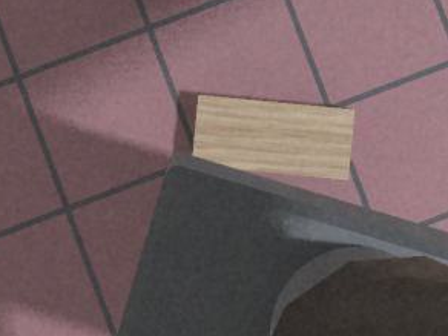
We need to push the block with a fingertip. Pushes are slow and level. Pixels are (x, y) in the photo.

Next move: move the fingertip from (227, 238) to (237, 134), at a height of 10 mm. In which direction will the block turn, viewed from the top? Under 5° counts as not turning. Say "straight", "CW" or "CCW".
CW
